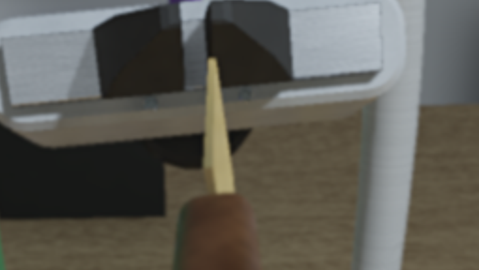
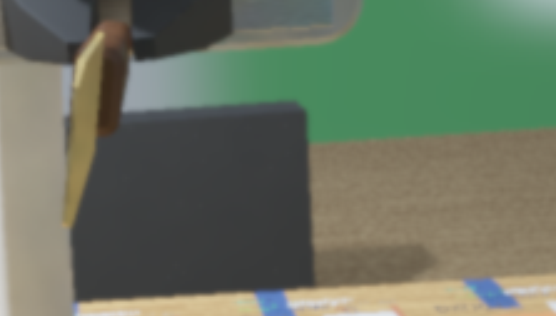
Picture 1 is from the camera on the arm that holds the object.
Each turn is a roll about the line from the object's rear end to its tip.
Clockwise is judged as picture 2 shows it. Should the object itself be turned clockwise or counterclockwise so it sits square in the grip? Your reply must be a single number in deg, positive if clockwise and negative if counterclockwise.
-9
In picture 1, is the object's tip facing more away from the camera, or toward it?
away
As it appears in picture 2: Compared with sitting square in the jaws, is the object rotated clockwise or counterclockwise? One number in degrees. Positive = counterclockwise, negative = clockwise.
-9
